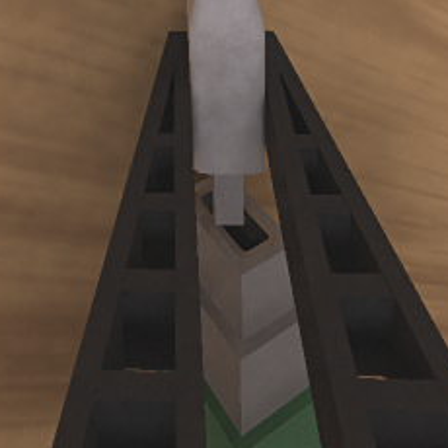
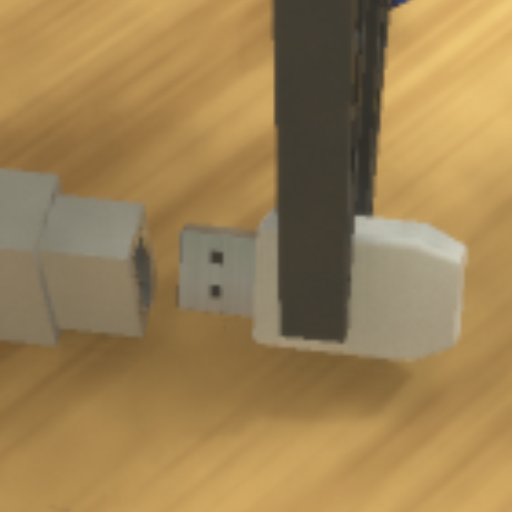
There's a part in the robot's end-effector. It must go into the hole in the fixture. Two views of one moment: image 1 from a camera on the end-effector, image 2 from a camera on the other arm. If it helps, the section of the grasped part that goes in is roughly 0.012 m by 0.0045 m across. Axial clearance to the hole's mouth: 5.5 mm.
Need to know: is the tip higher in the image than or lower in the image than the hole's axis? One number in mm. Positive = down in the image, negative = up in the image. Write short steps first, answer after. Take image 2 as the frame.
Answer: Tip at (182, 265), hole at (143, 271)
Gap along the axis ≈ 5.5 mm
Pushed straight in, it lands at (145, 261)
Its miss has a component of 10.0 px up in the image
Scale that way ≈ 6.83 px/mm
Offset = 10.0 / 6.83 = 1.5 mm
So: -1.5
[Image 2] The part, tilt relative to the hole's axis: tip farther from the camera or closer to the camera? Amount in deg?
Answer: 0 degrees
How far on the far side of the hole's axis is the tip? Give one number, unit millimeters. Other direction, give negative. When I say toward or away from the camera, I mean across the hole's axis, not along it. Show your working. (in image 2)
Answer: Image 2: tip at (182, 265), hole at (143, 271)
Image 1: tip at (226, 195), hole at (232, 217)
Let g be the gap along the axis, d the offset away from image 2's camera, and s the offset downward in image 2
s ≈ -1.5 mm
In image 2 it looks 5.5 mm out along the axis: 0.97 g + 0.24 d = 5.5
In image 1 it looks -1.0 mm across the axis (right is positive): -0.97 d + 0.26 s = -1.0
Solving: g = 5.5 mm, d = 0.6 mm
So: 0.6
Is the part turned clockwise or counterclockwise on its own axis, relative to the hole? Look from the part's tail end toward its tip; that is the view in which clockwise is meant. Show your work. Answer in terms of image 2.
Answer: Across its tip, its midline runs from (181, 304) to (183, 226)
Matched to the hole, that would run from (186, 291) to (177, 239)
So it's rolled about 32° clockwise
So: clockwise
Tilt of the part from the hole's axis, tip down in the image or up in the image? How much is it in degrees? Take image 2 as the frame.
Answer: 0 degrees
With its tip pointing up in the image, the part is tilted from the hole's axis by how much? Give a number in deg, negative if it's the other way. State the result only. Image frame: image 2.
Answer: 0
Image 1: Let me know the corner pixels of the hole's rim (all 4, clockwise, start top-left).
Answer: (197, 197), (222, 185), (270, 238), (244, 253)
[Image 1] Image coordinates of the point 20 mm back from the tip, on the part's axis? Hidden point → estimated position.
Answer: (224, 87)
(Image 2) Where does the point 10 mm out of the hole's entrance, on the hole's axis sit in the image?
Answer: (209, 279)
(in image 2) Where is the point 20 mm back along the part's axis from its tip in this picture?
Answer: (316, 280)
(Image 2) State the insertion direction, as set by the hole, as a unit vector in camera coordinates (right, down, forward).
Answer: [-0.98, -0.12, 0.13]
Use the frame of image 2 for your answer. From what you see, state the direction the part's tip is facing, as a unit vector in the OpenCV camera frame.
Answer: [-0.98, -0.12, 0.13]
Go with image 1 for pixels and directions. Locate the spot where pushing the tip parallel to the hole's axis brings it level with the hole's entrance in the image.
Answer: (226, 223)
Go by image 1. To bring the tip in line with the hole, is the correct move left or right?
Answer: right
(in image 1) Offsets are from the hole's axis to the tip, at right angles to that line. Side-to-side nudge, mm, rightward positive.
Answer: 1.0 mm
